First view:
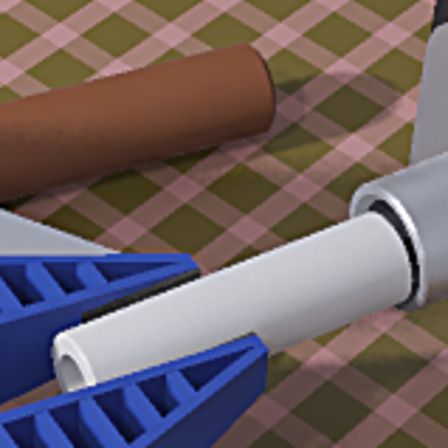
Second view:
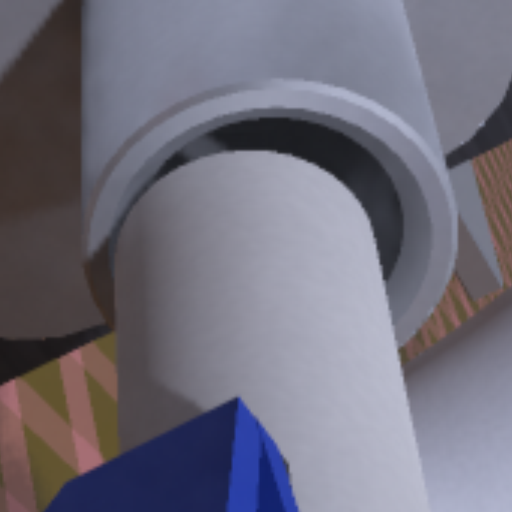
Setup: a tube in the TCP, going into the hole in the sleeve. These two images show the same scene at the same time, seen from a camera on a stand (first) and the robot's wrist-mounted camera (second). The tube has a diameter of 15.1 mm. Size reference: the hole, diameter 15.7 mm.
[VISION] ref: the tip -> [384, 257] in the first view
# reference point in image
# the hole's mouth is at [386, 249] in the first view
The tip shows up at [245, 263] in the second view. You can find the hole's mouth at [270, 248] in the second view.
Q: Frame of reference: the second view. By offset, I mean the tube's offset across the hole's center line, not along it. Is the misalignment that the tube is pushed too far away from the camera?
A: Yes
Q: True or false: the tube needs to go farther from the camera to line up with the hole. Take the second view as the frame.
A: False
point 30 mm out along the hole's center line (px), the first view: [225, 313]
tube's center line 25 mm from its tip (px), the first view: [251, 310]
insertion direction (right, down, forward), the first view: [0.87, -0.32, 0.38]
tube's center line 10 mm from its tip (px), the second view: [256, 364]
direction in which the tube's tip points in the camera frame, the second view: [0.00, -0.52, 0.86]
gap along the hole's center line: 0 mm
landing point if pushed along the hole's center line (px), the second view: [245, 261]
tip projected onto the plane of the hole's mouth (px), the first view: [385, 257]
